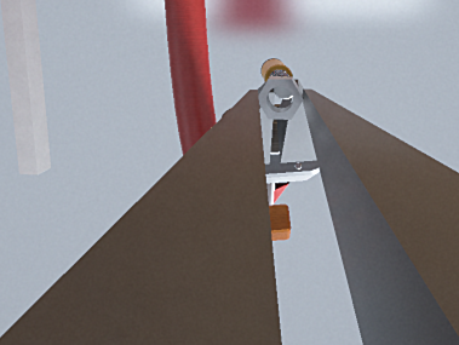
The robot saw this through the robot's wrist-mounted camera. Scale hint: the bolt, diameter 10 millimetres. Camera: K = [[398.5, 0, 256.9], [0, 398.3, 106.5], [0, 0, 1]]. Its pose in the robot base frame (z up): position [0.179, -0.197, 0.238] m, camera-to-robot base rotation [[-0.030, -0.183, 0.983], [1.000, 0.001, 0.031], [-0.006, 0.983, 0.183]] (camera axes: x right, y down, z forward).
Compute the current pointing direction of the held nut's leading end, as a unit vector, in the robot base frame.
[0.99, 0.16, -0.03]

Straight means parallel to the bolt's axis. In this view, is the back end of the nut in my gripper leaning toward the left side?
Yes

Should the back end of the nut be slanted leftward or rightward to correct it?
It should be slanted rightward.

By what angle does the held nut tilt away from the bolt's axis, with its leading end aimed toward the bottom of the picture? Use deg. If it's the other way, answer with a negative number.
-1

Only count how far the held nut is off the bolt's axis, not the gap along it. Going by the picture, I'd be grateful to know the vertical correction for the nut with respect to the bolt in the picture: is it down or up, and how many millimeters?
Up, 3.0 mm

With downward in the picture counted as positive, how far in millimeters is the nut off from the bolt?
+3.0 mm

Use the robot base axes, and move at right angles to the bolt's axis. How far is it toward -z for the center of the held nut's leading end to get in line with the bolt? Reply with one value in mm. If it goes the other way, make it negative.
+3.0

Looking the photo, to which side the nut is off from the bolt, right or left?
Left

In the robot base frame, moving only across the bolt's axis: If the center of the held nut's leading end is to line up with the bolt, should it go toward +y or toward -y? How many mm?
1.6 mm +y

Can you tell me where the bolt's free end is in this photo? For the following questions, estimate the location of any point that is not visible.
x=285, y=87

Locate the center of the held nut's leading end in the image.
x=281, y=95

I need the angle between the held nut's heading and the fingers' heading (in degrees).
13

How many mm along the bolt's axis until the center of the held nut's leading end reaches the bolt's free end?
Can't tell exactly from nearly end-on: roughly 0 to 12 mm. A side view would help.

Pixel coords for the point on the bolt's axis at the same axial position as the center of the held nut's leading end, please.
x=285, y=88

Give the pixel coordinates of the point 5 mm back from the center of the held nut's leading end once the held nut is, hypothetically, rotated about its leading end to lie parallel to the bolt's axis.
x=282, y=97

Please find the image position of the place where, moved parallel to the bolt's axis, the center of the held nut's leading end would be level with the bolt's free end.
x=281, y=95
